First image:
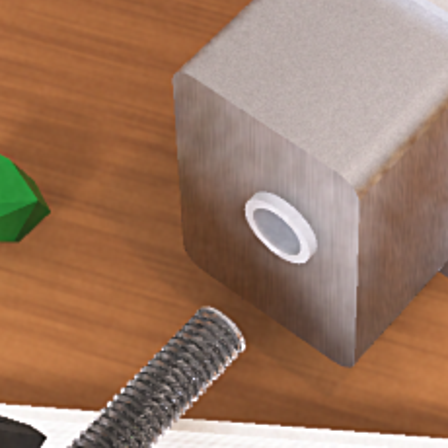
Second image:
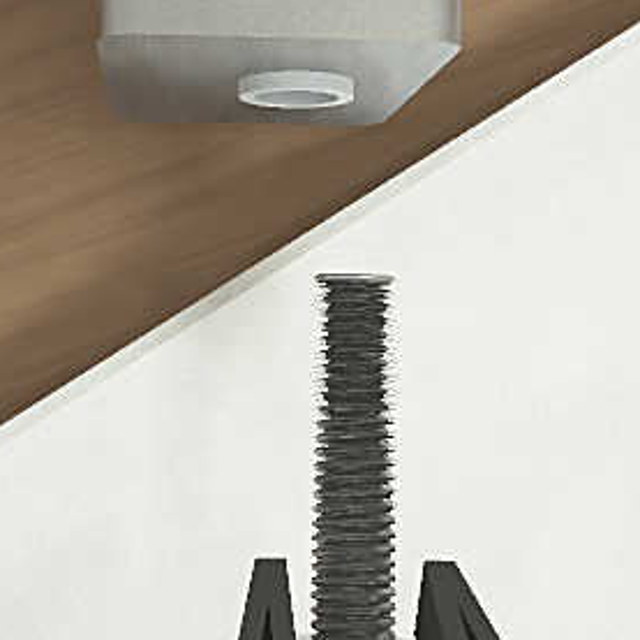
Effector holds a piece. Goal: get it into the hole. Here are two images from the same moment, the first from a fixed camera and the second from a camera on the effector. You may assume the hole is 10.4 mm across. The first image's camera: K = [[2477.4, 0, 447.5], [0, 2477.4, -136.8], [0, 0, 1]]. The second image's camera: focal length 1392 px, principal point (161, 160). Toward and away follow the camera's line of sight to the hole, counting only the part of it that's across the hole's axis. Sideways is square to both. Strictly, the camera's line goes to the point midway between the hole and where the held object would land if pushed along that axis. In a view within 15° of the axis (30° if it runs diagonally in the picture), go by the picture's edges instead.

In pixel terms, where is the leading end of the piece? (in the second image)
(355, 275)
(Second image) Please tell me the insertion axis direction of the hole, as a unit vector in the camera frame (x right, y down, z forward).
[0.02, -0.99, 0.13]
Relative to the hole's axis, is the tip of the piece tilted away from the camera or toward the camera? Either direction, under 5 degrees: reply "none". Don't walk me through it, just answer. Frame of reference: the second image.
none
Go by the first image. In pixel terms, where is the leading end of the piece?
(223, 328)
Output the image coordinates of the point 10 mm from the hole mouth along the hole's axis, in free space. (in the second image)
(295, 179)
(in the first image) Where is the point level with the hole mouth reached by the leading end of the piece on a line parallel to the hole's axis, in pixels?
(308, 238)
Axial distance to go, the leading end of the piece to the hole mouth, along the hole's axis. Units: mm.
21.6 mm
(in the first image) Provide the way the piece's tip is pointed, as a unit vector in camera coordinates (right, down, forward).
[0.60, -0.58, 0.55]
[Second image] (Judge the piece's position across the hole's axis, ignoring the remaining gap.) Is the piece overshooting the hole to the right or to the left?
right
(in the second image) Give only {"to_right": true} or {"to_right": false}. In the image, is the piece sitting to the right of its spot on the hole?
{"to_right": true}
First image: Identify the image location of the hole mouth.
(276, 231)
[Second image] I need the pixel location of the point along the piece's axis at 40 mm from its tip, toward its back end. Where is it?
(353, 629)
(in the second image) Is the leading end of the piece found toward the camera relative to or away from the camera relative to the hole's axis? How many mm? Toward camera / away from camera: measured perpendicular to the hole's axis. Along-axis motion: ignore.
toward, 3.5 mm
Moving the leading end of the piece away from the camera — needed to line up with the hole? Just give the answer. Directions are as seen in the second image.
yes
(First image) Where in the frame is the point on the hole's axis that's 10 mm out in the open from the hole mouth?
(238, 271)
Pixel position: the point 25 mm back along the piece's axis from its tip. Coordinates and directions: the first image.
(117, 438)
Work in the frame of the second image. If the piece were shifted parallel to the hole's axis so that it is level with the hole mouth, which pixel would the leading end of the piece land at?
(356, 93)
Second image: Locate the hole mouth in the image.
(296, 98)
